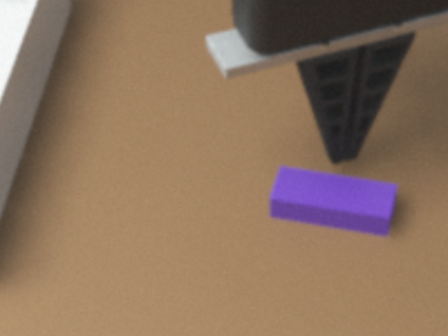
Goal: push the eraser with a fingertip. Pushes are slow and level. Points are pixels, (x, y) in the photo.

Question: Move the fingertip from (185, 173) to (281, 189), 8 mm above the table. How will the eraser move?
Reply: It slides along with almost no turn.
